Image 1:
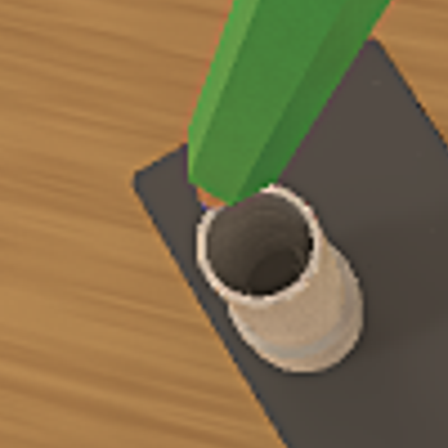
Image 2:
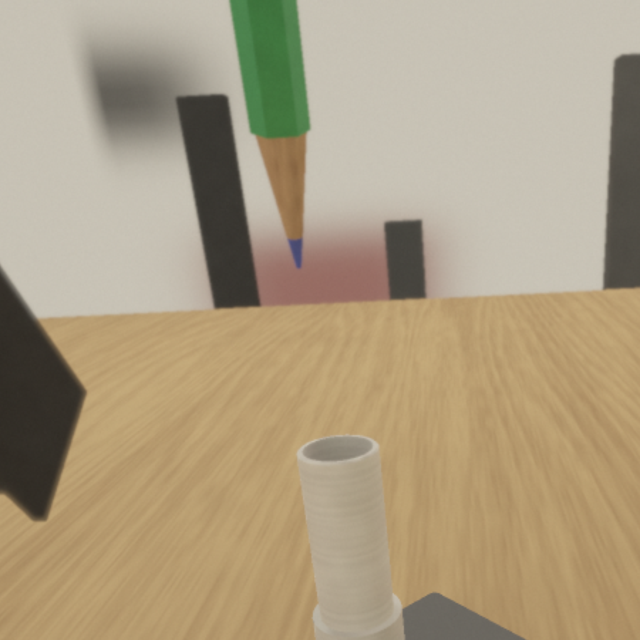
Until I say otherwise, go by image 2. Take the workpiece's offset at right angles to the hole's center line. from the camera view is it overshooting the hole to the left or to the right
to the left

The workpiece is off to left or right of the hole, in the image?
Left

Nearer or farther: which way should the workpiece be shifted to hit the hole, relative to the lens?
Nearer

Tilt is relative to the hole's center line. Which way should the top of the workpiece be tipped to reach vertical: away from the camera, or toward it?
away

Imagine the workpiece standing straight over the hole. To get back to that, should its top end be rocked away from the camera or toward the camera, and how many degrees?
Away from the camera, 15 degrees.

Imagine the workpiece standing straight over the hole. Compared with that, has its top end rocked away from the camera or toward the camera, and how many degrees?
Toward the camera, 15 degrees.
